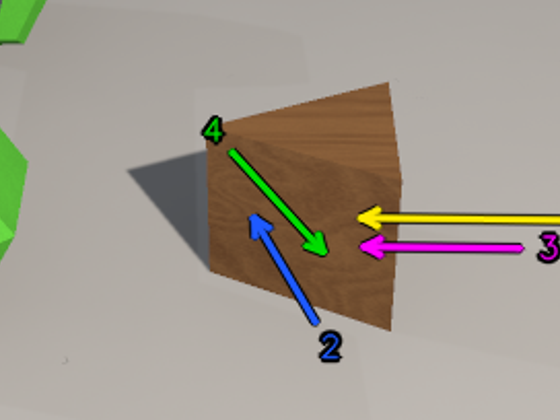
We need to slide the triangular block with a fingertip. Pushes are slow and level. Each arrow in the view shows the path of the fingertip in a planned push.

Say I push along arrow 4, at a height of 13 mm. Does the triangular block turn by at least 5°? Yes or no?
Yes
